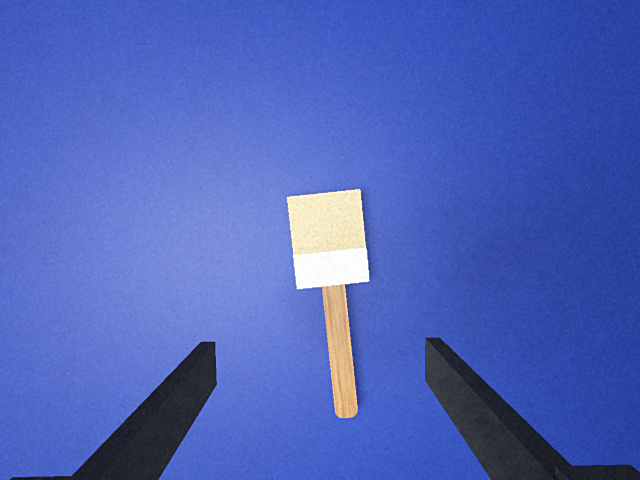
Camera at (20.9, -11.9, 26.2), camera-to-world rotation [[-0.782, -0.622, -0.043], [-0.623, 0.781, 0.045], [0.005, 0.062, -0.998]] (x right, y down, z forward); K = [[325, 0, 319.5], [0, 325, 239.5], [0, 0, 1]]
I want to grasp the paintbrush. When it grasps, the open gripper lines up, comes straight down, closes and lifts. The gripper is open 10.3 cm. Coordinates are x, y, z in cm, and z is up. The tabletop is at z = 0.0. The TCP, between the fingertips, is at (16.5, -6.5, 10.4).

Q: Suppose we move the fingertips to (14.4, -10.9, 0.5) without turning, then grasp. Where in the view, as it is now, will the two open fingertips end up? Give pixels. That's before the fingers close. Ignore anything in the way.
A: (310, 281) and (439, 279)

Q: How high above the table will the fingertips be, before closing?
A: 0.5 cm

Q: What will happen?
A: A finger hits the paintbrush on the way in.
